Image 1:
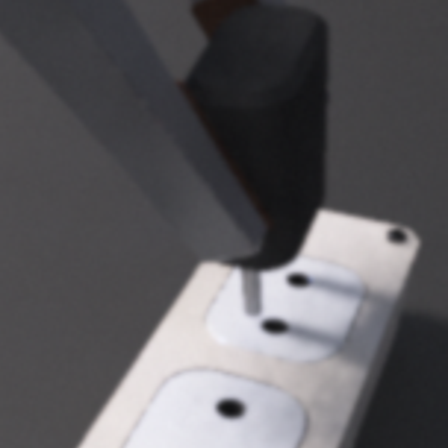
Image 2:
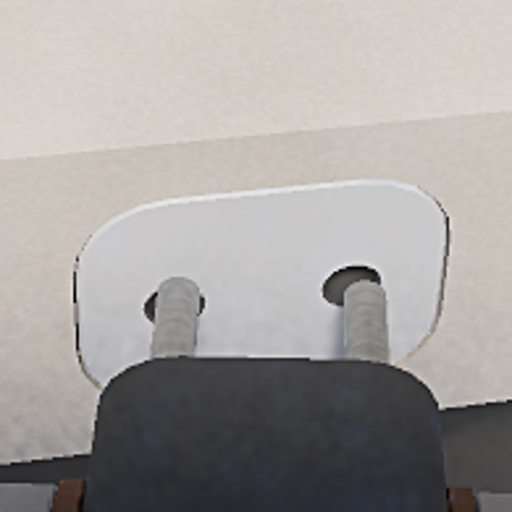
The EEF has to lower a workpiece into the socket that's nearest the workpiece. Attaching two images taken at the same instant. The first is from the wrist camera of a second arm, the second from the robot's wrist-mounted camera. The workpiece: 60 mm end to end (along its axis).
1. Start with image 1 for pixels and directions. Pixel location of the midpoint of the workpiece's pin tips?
[266, 282]
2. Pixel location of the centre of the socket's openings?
[287, 302]
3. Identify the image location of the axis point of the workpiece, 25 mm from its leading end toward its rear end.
[263, 198]
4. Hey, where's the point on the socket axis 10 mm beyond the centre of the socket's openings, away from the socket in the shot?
[292, 267]
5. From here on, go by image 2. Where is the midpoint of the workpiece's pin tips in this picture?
[272, 291]
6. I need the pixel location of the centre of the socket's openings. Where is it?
[263, 296]
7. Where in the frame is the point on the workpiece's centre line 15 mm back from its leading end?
[268, 405]
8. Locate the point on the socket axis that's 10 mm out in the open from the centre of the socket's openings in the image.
[278, 372]
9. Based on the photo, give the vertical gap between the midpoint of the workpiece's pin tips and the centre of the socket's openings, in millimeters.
4.0
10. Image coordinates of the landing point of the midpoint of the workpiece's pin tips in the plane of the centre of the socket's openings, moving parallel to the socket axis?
[266, 261]
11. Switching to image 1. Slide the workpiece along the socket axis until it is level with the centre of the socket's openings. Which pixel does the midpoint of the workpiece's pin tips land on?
[265, 296]
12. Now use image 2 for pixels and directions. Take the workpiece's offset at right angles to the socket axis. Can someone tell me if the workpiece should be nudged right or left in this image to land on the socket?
It should be nudged left.
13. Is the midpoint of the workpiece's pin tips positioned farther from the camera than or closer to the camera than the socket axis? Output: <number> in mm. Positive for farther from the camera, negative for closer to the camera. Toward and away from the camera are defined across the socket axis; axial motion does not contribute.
-5.3
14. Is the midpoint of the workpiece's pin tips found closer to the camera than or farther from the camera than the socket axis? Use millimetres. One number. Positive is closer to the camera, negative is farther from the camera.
5.3
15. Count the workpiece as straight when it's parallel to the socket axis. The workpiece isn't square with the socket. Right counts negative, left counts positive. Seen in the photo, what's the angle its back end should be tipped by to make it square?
-9°
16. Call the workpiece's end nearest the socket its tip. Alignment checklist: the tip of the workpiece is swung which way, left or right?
right
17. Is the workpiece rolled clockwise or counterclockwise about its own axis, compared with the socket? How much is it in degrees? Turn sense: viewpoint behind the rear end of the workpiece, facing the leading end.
0°
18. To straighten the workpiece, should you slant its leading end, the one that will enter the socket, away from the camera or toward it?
toward
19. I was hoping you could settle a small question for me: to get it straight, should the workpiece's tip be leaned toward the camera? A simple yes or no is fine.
Yes
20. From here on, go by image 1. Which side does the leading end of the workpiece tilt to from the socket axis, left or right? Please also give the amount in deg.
7° right
